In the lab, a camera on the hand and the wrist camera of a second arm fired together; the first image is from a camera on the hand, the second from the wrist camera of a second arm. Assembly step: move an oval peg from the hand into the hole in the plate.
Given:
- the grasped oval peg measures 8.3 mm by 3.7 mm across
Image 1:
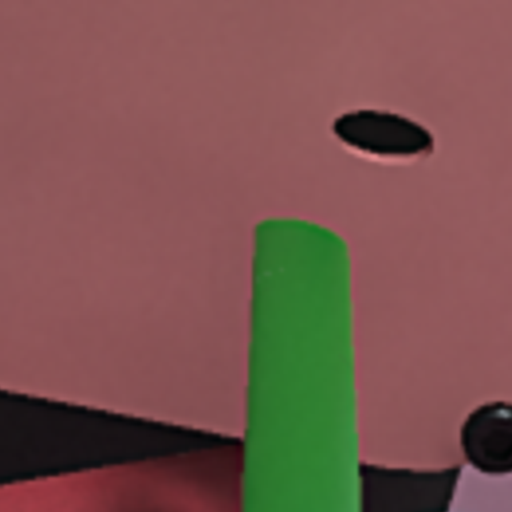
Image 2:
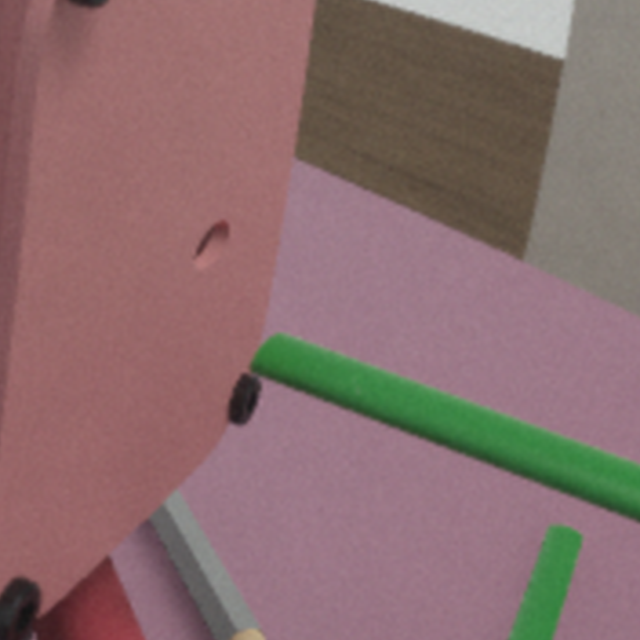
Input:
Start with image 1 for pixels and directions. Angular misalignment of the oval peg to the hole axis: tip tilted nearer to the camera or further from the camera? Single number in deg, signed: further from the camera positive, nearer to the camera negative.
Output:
2
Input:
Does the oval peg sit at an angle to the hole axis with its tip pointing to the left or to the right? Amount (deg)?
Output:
Right, 5°
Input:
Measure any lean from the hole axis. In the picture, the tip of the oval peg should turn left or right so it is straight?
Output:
left
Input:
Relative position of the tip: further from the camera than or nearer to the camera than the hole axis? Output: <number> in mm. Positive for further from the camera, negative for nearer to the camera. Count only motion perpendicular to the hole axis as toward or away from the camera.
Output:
2.9
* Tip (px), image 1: [301, 241]
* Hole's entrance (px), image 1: [383, 137]
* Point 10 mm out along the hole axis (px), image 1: [397, 182]
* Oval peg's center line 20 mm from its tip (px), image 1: [301, 345]
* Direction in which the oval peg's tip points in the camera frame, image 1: [0.00, -0.27, 0.96]
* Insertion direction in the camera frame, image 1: [-0.09, -0.29, 0.95]
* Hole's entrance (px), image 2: [212, 244]
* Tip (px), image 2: [268, 352]
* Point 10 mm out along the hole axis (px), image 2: [300, 269]
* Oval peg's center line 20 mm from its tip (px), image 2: [448, 420]
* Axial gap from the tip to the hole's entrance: 10.2 mm
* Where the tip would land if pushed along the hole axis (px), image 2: [178, 323]
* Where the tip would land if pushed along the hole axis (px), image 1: [291, 192]
